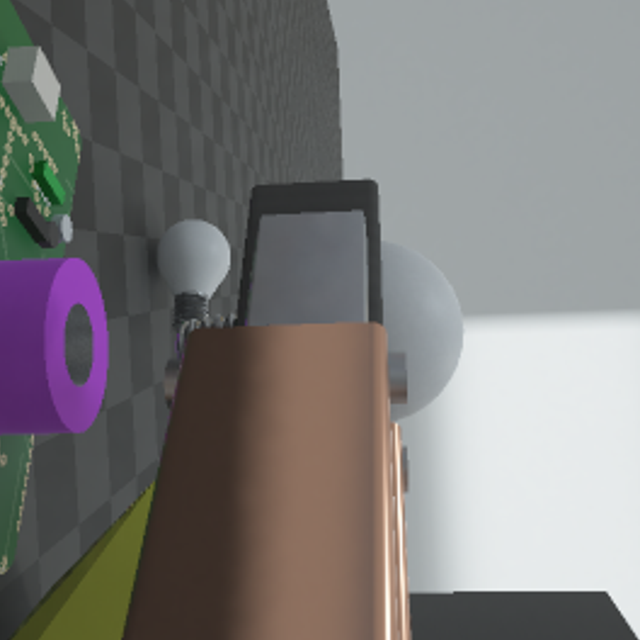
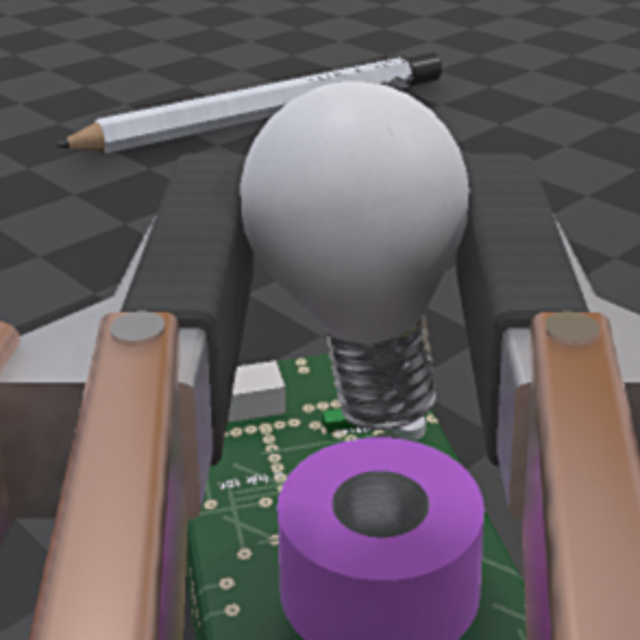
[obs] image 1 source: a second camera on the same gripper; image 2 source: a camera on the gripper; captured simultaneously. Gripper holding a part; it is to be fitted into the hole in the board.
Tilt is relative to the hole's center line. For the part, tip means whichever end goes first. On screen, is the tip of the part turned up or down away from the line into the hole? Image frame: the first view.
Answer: down
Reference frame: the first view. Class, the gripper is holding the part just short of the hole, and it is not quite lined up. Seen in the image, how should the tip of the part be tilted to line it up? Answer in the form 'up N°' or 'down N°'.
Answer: up 6.7°
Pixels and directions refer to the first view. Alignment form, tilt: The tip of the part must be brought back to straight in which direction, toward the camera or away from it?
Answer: The tip must be brought back 5.6° toward the camera.
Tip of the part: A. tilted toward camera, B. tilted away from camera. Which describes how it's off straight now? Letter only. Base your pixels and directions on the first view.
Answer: B
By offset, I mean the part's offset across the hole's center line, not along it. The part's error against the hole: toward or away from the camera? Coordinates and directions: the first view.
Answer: Toward
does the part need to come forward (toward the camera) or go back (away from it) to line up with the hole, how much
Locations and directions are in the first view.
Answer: back, 1 mm
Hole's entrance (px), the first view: [79, 344]
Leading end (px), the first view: [189, 360]
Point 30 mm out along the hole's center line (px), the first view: [276, 337]
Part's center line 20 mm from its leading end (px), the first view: [321, 339]
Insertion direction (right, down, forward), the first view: [-0.99, 0.04, 0.09]
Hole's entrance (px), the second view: [380, 502]
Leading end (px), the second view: [388, 402]
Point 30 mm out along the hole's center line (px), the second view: [382, 295]
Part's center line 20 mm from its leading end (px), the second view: [363, 253]
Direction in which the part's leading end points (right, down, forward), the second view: [0.15, 0.94, 0.30]
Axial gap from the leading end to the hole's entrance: 17 mm
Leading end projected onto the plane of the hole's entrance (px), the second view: [386, 519]
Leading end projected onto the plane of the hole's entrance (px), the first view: [76, 363]
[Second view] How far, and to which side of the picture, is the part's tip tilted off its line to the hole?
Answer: 8.6° to the right
